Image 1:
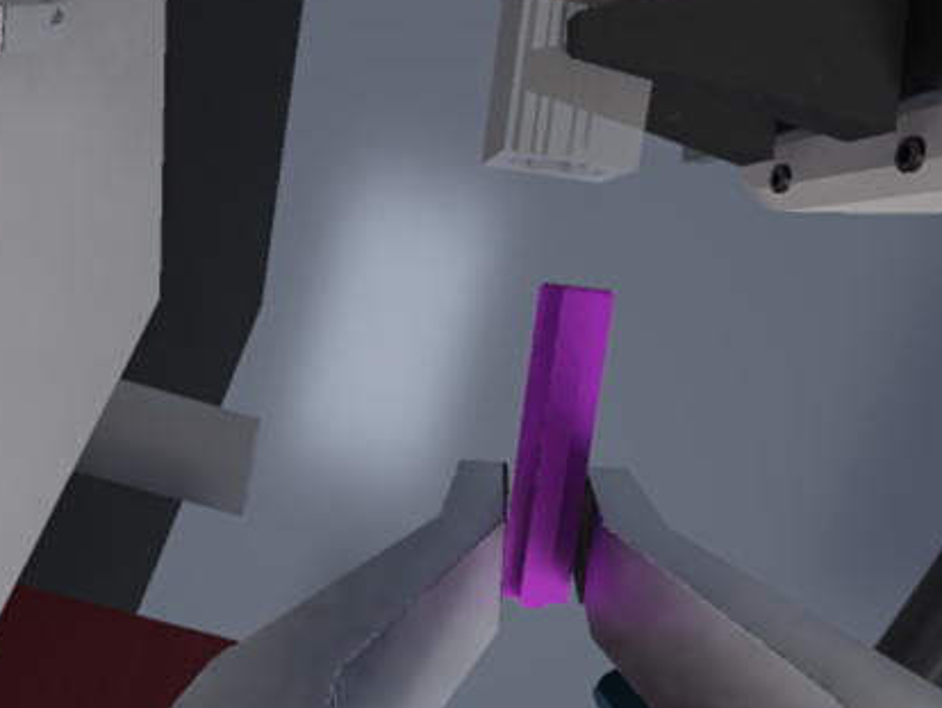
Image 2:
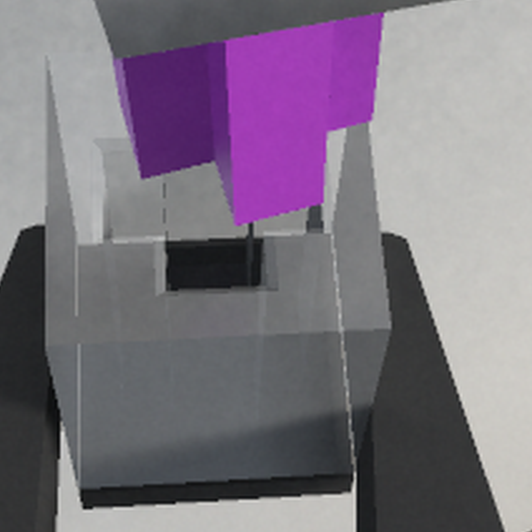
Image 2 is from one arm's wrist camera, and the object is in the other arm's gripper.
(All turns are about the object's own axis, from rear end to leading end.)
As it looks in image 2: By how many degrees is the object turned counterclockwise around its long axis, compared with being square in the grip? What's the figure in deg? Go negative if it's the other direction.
3
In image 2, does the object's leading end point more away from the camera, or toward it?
away
